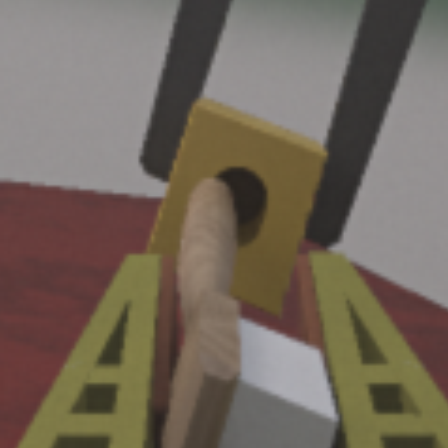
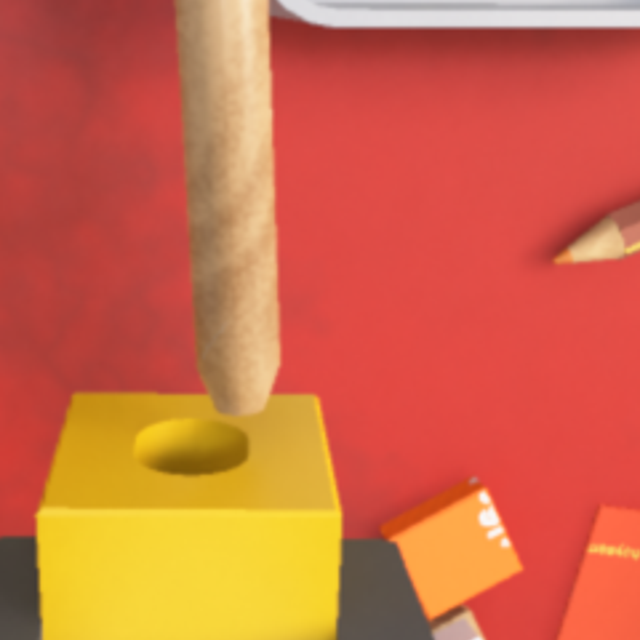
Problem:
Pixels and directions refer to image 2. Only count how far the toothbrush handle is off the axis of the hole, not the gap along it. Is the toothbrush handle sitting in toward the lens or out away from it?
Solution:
out
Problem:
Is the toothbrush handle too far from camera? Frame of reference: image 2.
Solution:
Yes
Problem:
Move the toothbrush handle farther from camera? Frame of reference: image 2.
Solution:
No
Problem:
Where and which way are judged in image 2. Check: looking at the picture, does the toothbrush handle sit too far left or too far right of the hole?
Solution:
Too far right
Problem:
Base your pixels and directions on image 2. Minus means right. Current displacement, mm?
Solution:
-4.1 mm
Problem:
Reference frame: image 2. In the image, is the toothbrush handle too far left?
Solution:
No
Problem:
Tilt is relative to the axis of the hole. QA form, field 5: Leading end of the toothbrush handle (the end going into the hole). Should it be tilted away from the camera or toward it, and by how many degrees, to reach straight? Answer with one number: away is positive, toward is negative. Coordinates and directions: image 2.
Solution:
3.0°
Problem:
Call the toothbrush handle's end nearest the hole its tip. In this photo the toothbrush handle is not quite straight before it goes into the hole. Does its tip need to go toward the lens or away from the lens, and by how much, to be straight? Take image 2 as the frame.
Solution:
Away from the lens, 3.0°
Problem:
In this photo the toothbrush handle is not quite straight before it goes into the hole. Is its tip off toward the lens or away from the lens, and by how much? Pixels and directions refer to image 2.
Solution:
Toward the lens, 3.0°
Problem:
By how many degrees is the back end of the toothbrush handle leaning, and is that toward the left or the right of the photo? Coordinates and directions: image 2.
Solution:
3.3°, toward the left.
